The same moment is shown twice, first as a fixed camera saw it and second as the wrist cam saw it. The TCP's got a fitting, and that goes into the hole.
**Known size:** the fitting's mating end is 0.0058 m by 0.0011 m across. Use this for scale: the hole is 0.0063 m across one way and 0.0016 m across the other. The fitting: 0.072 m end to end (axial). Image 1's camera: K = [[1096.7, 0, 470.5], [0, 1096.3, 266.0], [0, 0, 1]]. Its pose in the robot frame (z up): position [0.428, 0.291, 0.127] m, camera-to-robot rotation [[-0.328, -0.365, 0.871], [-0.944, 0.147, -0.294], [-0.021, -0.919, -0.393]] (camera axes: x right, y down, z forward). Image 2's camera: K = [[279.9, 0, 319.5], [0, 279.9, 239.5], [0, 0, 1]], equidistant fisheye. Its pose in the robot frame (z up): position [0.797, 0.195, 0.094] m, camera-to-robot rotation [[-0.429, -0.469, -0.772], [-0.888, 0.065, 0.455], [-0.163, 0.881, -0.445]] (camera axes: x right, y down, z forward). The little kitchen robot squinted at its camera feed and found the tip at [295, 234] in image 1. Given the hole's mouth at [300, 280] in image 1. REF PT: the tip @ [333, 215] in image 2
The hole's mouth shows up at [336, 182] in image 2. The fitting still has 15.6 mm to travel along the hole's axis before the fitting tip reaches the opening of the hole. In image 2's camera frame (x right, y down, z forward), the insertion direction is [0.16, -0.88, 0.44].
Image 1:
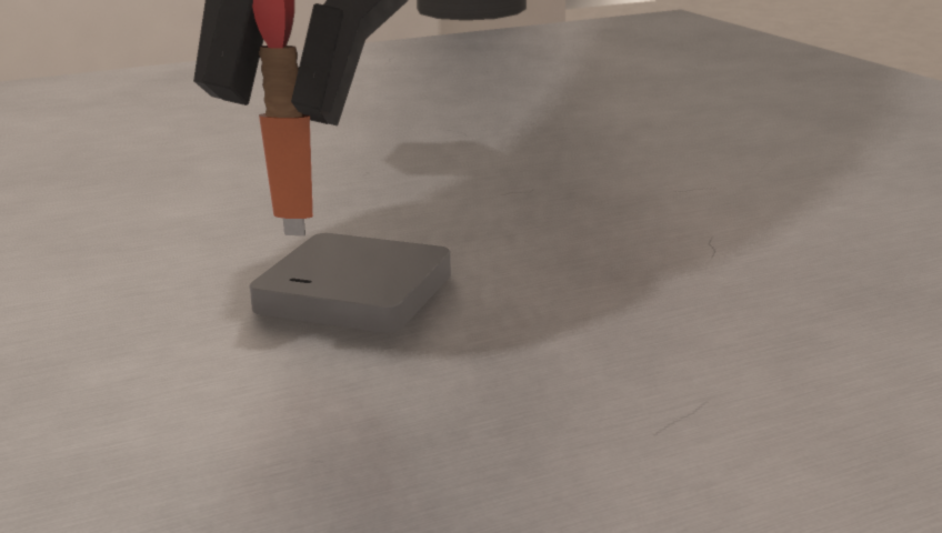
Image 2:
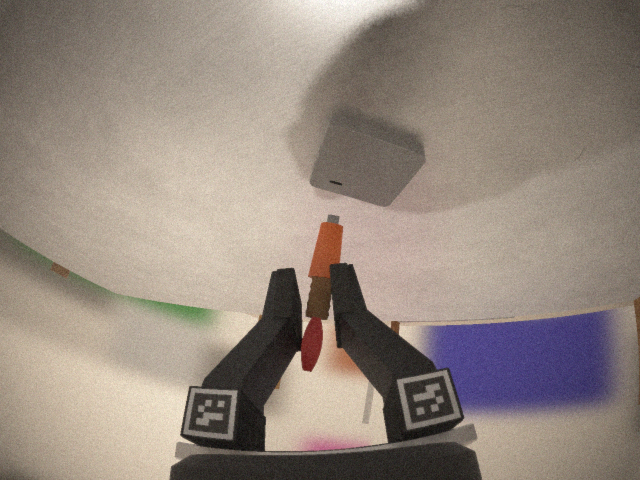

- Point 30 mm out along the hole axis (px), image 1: [291, 175]
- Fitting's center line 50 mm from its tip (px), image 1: [277, 44]
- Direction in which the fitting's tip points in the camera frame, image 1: [0.02, 0.92, 0.39]
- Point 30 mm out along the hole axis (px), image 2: [326, 236]
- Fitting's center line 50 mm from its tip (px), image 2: [316, 319]
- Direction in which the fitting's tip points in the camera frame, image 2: [0.16, -0.88, 0.44]
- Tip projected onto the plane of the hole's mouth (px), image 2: [337, 189]
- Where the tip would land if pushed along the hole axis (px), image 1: [299, 289]
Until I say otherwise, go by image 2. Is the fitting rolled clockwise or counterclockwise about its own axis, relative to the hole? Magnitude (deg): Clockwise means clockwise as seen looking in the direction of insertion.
Counterclockwise, 10 degrees
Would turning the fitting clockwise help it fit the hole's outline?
Yes.
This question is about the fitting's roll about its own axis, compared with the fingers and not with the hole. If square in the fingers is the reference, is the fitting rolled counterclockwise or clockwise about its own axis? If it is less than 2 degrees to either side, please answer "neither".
Clockwise
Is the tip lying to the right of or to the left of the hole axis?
Right
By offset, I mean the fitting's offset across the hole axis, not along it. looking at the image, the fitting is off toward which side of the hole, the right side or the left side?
the right side
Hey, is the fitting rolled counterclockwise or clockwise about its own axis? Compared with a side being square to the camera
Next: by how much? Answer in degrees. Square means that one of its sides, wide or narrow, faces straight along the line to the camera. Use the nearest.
Unclear from this view: somewhere between 21 degrees clockwise and 11 degrees counterclockwise. I'd look again from closer, or from another side.
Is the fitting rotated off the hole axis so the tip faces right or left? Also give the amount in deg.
0 degrees
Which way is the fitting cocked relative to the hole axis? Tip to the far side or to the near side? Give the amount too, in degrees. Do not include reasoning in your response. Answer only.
0 degrees
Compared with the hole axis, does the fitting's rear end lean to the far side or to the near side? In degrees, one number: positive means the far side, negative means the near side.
0
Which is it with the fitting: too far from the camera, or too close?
Too far from the camera, 5.4 mm.
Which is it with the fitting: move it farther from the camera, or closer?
Move it closer to the camera, 5.4 mm.
